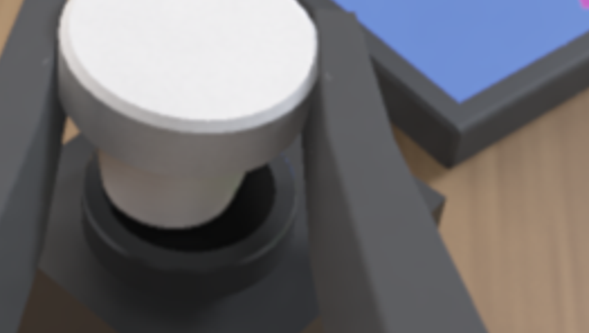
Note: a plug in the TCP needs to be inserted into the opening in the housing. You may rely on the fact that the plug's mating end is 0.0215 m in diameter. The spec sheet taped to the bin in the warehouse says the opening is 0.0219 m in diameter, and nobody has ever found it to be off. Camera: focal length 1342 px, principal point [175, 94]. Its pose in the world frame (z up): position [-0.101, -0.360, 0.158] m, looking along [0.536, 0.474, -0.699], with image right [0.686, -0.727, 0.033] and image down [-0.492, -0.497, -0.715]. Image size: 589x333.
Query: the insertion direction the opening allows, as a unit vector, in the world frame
[0.00, 0.00, -1.00]
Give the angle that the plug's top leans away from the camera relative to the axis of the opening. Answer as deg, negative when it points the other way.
0.3
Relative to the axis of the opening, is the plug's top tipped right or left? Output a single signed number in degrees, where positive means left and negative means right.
-4.7
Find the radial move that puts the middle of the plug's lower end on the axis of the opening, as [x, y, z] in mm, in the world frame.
[1.3, -2.5, 0.0]
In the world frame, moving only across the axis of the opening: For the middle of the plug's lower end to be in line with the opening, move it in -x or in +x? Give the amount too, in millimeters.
+x, 1.3 mm
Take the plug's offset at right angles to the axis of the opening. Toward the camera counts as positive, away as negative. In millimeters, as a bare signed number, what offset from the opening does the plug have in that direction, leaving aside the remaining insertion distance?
-0.6
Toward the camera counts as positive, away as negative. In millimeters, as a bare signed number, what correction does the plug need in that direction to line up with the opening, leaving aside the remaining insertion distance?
0.6
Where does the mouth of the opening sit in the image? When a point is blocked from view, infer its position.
[189, 185]
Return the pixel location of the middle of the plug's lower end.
[168, 175]
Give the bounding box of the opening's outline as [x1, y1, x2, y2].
[104, 123, 276, 252]
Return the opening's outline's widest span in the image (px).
172 px
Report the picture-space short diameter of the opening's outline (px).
129 px
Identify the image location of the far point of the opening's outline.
[192, 123]
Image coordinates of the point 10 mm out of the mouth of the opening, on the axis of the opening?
[193, 130]
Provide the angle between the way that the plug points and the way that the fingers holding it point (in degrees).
79.6 degrees
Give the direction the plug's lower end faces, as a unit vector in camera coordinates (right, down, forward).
[-0.11, 0.71, 0.69]
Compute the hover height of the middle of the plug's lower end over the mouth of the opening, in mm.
0.8 mm
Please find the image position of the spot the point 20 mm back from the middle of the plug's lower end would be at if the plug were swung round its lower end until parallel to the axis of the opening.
[173, 59]
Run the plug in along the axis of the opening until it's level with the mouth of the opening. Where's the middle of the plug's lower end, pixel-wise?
[168, 180]
